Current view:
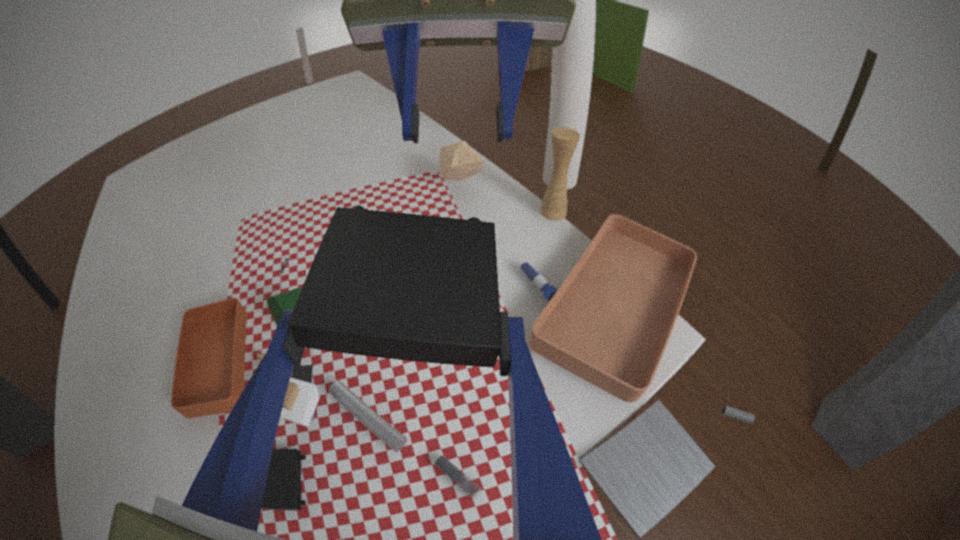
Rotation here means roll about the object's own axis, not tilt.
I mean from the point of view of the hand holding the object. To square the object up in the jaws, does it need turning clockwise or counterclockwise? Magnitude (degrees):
Counterclockwise, 7°
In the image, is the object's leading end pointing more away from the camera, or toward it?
Away
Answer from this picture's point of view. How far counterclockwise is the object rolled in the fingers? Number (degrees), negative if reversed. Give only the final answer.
-7
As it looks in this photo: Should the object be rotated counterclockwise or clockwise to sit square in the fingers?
Counterclockwise
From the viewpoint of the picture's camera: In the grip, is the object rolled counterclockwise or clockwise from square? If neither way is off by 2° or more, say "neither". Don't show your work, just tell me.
Clockwise
